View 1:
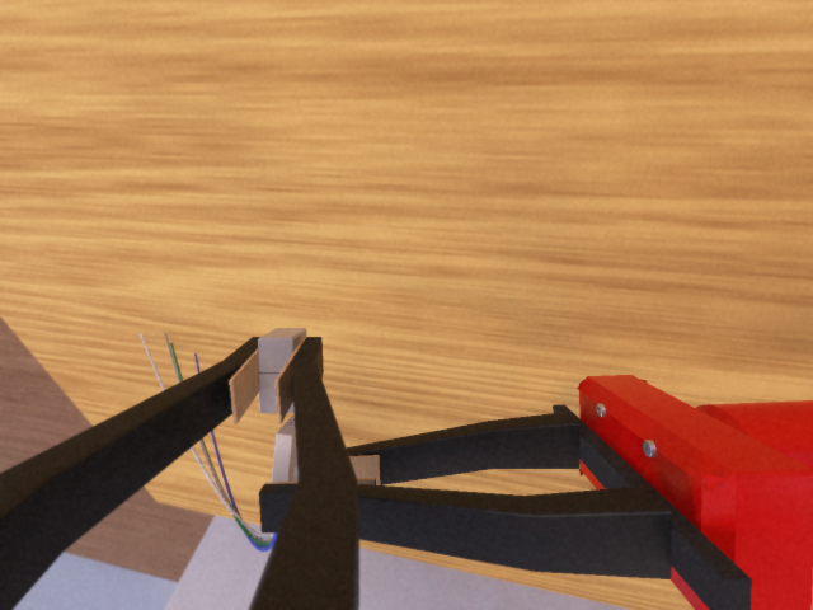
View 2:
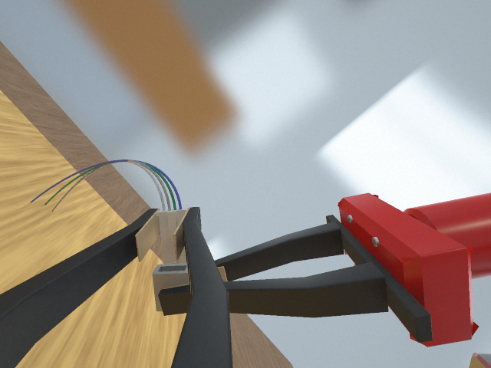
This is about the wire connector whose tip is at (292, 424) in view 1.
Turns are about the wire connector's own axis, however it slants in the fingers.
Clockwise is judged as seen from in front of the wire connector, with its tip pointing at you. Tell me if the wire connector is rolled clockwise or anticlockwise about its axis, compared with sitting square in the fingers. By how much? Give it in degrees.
clockwise, 5°
